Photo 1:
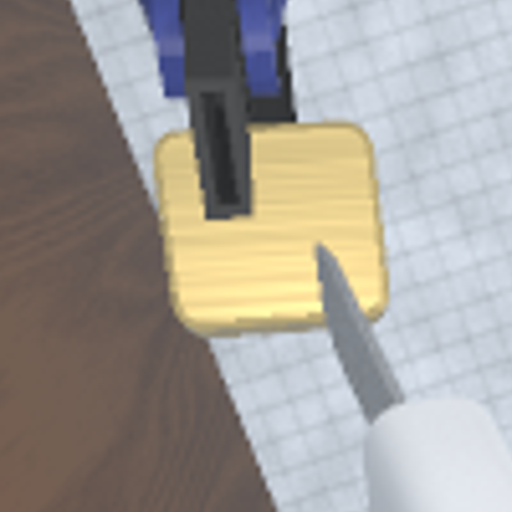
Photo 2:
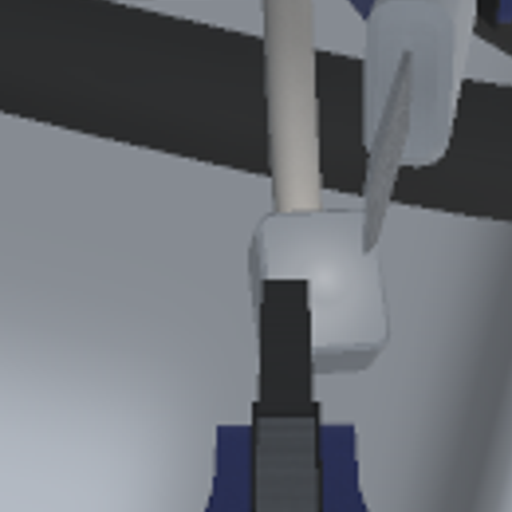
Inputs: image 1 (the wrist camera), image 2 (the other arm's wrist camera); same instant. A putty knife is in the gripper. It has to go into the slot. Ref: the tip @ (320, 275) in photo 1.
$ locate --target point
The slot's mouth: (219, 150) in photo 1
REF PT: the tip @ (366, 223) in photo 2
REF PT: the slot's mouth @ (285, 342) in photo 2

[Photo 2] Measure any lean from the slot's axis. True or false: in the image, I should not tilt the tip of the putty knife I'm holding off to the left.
True

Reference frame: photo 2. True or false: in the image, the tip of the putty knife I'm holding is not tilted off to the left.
False

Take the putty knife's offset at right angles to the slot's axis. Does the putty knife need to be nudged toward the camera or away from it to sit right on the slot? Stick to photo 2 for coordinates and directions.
Away from it

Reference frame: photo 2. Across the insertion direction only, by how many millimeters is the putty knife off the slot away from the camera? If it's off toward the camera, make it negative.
-11 mm

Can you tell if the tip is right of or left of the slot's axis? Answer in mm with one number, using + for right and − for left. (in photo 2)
10
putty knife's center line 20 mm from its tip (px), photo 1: (362, 360)
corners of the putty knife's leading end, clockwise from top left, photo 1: (314, 243), (319, 242), (327, 306), (321, 306)
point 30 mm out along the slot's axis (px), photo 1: (222, 275)
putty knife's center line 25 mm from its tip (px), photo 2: (389, 147)
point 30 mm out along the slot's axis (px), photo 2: (285, 239)
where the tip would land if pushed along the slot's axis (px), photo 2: (369, 247)
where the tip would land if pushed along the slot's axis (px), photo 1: (317, 247)

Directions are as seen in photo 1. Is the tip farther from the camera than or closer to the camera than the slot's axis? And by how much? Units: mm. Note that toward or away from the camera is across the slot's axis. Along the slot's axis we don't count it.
11 mm farther

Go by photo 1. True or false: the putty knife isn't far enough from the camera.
False
